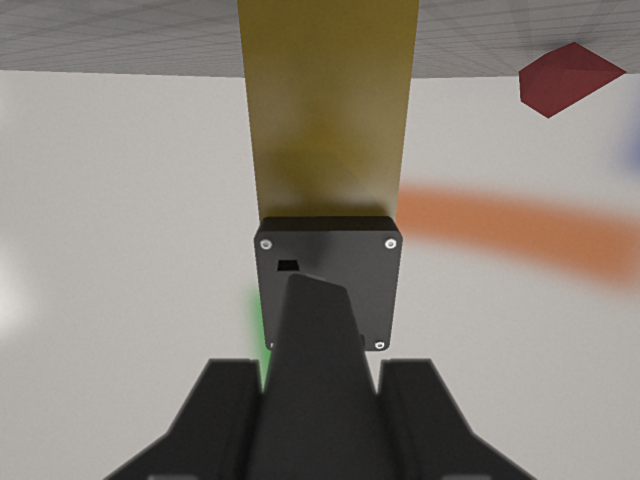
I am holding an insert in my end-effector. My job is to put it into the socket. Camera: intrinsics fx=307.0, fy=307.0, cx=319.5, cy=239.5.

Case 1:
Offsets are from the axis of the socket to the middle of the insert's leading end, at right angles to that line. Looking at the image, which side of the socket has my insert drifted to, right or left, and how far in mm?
Right, 12 mm
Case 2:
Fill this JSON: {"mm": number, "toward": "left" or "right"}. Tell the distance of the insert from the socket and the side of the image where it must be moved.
{"mm": 12, "toward": "left"}
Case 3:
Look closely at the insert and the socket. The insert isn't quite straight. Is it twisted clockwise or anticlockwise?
clockwise
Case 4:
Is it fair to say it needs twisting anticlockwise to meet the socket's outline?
Yes
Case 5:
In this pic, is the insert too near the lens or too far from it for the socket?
Too far
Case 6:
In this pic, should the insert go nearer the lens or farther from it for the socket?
Nearer
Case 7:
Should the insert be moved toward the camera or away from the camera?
toward the camera
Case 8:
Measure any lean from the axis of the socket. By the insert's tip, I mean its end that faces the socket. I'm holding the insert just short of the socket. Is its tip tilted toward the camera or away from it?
Away from the camera.
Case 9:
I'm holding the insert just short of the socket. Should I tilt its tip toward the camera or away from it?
Toward the camera.
